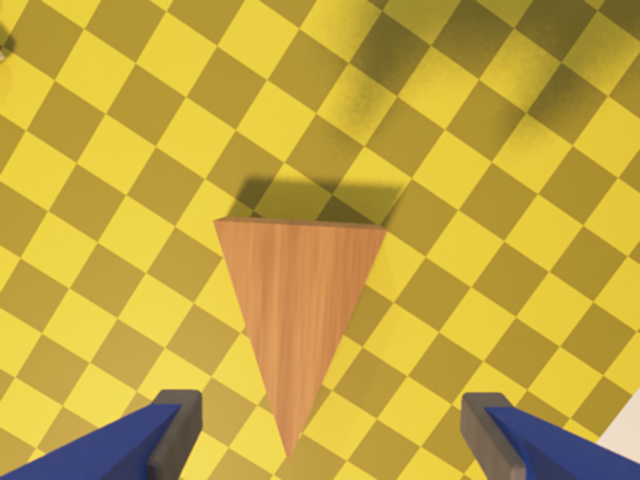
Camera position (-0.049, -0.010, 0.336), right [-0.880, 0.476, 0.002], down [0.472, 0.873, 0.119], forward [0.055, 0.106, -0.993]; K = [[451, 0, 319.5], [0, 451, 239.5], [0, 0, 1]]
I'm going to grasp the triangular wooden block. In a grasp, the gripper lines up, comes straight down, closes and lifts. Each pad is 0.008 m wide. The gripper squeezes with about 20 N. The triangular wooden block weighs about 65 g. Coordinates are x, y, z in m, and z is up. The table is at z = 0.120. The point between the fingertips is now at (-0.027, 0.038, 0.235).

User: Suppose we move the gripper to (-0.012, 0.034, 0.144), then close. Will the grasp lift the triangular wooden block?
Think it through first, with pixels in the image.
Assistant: Open fingertips: (221, 315) and (360, 317)
Their height above the table: 0.024 m
Way in: clear.
The fingers overlap it by 0.004 m from their tips.
Width at the pads: 0.047 m
Once gripped, the pads press on it about 20° from head-on.
Weight: about 65 g
Center of mass: (297, 299), 0.005 m horizontally from the middle of where it's gripped
The pads can hold that.
Answer: Yes.

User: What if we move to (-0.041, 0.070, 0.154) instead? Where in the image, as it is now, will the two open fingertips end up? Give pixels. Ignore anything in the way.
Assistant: (319, 362) and (464, 364)

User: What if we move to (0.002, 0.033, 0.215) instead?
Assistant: (121, 406) and (337, 408)
